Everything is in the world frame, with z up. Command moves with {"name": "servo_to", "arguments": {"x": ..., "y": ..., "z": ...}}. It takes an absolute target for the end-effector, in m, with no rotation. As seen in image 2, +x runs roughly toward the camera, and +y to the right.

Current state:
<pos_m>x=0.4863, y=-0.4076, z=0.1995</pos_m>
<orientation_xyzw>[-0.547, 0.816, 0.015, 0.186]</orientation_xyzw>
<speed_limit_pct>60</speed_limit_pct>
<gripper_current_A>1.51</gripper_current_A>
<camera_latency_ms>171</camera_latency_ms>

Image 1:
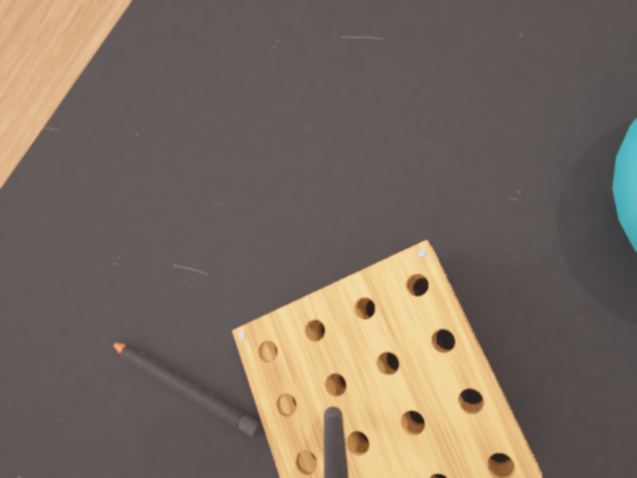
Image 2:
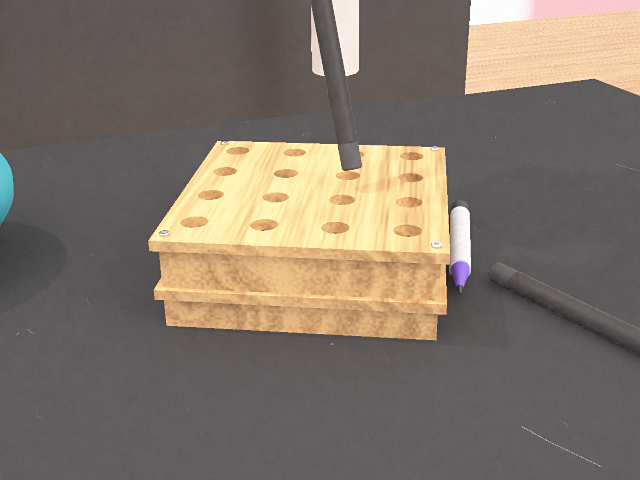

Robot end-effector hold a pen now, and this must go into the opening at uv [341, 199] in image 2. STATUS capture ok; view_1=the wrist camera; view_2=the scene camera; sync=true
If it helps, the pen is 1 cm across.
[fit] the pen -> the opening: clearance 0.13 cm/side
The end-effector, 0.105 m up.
{"name": "servo_to", "arguments": {"x": 0.4863, "y": -0.4076, "z": 0.3045}}

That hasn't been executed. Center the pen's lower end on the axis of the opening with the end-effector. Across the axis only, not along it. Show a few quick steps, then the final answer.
Now at x=0.4863, y=-0.4076, z=0.1995
Move by x=0.0134, y=-0.0032, z=0.0000
x: 0.4863 + 0.0134 = 0.4997
y: -0.4076 - 0.0032 = -0.4108
z: 0.1995 + 0.0000 = 0.1995
So: {"name": "servo_to", "arguments": {"x": 0.4997, "y": -0.4108, "z": 0.1995}}
